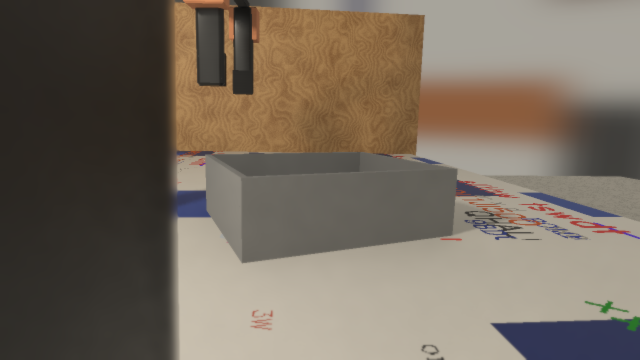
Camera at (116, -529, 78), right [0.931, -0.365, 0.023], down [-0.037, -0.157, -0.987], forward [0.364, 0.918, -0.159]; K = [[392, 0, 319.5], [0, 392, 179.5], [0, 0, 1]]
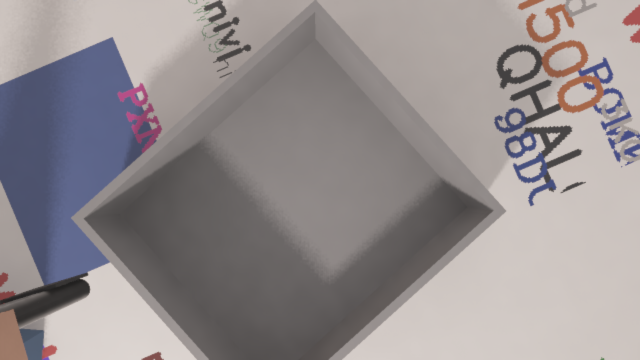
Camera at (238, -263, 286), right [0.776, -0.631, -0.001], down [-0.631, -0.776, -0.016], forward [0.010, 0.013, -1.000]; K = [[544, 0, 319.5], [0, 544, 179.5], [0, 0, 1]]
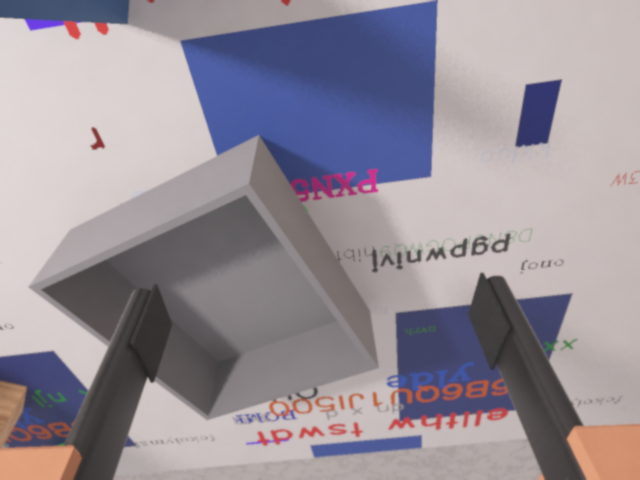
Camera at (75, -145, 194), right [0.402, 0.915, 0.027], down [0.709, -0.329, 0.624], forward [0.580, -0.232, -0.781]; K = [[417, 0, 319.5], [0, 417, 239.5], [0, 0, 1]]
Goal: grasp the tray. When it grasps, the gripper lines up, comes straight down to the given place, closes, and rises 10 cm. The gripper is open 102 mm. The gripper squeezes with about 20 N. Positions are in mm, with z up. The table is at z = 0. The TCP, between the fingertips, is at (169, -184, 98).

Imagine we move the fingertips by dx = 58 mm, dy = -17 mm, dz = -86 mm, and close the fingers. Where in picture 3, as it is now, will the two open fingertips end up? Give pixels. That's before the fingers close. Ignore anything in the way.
(241, 265) and (417, 259)

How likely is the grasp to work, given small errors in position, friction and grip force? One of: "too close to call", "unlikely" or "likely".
likely
